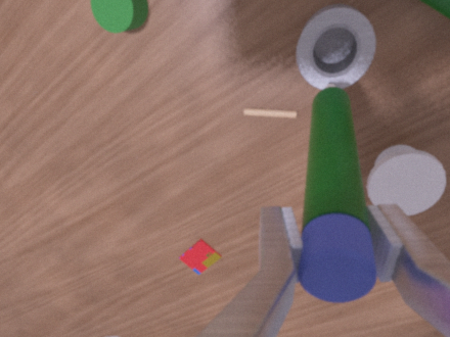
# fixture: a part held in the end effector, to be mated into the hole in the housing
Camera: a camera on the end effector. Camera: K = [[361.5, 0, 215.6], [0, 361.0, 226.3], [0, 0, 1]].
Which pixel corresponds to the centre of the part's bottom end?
x=330, y=83

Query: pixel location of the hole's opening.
x=334, y=51

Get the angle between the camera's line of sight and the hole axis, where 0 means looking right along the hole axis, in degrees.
8

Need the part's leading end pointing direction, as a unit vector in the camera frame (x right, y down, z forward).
[0.23, -0.60, 0.77]

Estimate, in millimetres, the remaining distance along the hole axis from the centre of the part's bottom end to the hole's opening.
Hard to tell from nearly end-on: probably 0 to 13 mm. A look from the side would settle it.

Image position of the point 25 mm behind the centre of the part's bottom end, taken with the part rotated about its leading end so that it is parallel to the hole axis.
x=330, y=96

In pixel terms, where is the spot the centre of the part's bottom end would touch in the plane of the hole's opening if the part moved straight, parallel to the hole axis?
x=330, y=83

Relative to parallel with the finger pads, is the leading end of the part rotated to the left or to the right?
Right

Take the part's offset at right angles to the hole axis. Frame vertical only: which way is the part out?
Toward the bottom

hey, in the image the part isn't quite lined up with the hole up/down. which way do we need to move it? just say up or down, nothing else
up

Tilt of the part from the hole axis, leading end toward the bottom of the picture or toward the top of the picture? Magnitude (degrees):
4 degrees up
